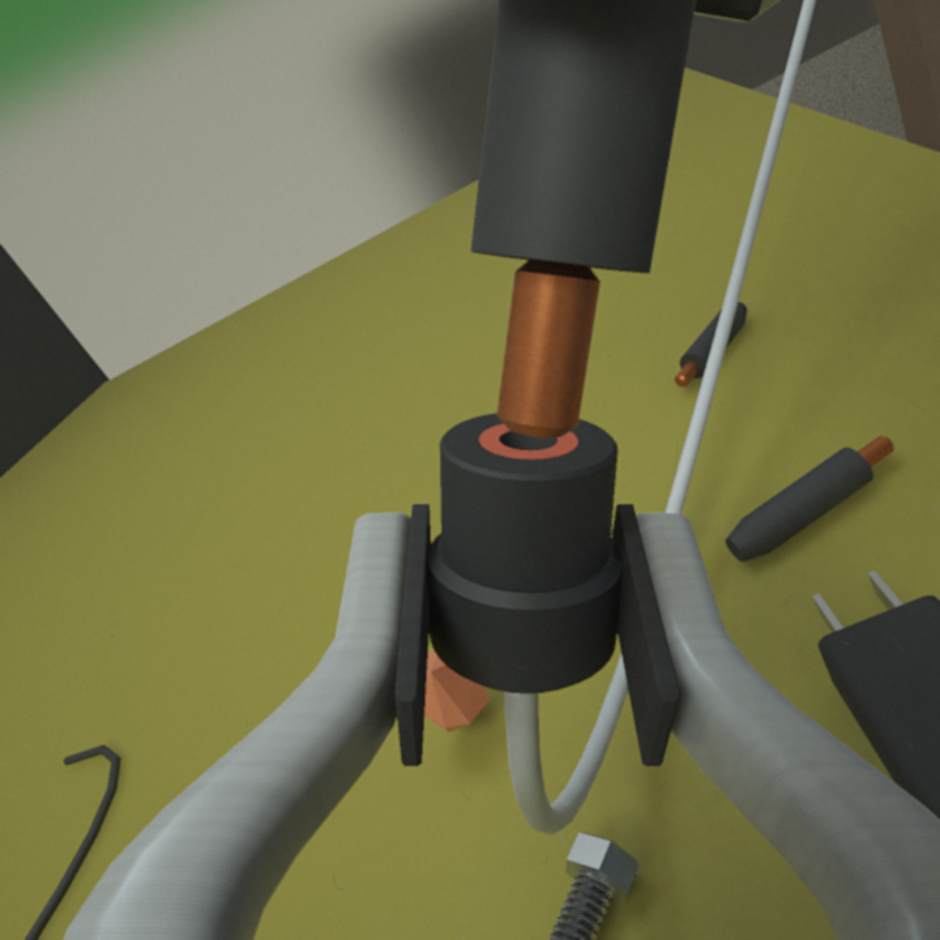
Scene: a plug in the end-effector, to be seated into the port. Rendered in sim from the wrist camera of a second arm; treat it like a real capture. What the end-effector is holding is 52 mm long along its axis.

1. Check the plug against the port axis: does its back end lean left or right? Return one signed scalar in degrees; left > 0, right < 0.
-6

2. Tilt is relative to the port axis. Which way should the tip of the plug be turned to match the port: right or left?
Right

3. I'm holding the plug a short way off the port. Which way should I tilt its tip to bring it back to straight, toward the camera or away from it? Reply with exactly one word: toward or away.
away

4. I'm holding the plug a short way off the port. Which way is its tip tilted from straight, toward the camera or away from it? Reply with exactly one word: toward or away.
toward

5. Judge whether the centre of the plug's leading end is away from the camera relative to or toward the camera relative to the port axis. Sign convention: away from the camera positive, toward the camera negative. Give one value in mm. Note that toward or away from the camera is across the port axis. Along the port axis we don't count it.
-23

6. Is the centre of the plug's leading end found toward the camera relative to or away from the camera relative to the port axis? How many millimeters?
Toward, 23 mm

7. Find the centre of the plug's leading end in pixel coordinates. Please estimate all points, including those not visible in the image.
[535, 431]

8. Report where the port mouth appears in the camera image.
[528, 439]

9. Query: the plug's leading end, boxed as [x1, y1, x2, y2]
[507, 424, 564, 437]

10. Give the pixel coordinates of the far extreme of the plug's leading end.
[535, 425]

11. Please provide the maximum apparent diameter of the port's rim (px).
59 px

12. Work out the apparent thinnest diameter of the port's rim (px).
22 px

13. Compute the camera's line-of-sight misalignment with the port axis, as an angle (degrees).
68 degrees

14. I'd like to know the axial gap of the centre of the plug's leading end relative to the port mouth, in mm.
10 mm

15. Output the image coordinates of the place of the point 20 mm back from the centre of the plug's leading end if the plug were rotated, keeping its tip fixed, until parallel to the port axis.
[547, 102]

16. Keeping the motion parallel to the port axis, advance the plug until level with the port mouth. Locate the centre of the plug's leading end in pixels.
[531, 559]
